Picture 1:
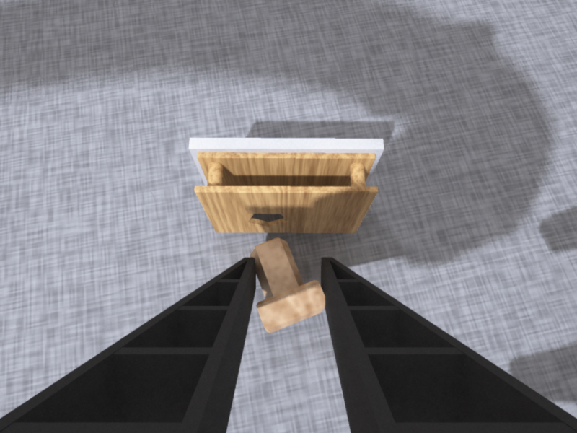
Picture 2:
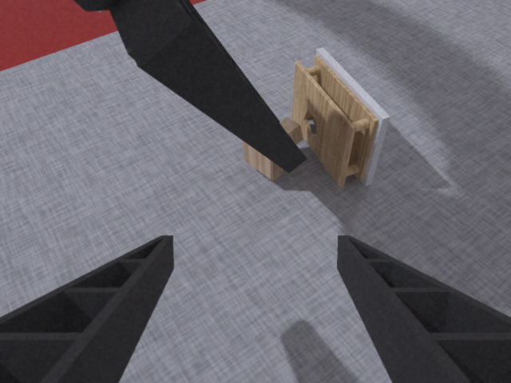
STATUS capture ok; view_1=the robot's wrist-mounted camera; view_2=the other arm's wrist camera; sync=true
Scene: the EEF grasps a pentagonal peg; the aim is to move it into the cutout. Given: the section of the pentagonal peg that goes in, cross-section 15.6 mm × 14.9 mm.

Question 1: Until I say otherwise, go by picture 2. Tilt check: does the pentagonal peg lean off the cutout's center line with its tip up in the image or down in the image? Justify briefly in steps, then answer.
Tip at [294, 129]
30 mm back along its center line: [256, 156]
If it were straight, that would be at [245, 144]
The difference has a component of 14.8 px down in the image
At about 1.83 px/mm, that's 14.8 / 1.83 = 8.1 mm
Its tail end leans asin(8.1 / 30) = 16° that way, so its tip points up in the image
Answer: Up
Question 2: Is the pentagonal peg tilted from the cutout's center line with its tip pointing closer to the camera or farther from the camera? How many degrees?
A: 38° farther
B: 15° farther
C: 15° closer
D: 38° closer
B
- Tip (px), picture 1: [267, 245]
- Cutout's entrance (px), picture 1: [267, 219]
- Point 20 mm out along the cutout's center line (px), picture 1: [266, 269]
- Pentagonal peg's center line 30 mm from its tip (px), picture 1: [296, 320]
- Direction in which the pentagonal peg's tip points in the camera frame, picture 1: [-0.36, -0.88, 0.31]
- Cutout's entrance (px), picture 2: [310, 123]
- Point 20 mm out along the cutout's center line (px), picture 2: [279, 133]
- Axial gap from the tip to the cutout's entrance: 10.6 mm
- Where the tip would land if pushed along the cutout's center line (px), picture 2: [310, 124]
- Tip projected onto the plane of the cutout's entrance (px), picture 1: [268, 219]
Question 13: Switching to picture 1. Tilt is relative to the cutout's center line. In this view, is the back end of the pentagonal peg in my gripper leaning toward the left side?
No
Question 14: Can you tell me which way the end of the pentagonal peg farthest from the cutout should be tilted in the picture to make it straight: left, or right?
Left
